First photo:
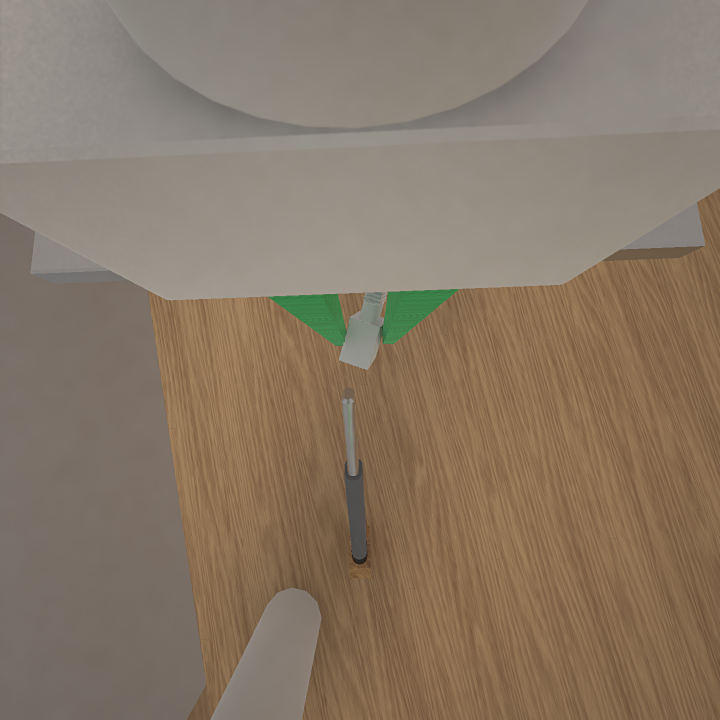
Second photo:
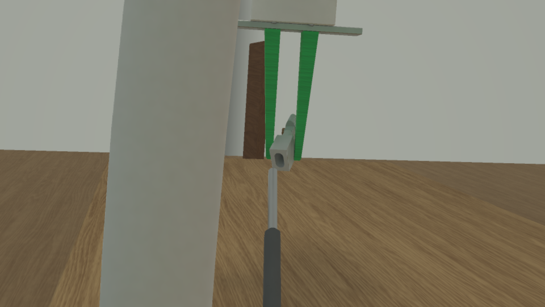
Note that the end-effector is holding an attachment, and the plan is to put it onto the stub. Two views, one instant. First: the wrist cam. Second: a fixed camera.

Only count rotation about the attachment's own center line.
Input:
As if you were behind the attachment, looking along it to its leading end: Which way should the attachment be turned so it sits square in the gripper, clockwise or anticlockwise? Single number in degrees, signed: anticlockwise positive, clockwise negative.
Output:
13

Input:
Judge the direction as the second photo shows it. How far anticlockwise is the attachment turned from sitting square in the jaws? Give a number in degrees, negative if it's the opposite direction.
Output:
13

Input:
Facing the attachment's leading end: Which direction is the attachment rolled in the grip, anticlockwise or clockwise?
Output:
anticlockwise

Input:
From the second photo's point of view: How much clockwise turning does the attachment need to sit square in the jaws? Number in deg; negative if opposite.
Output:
13
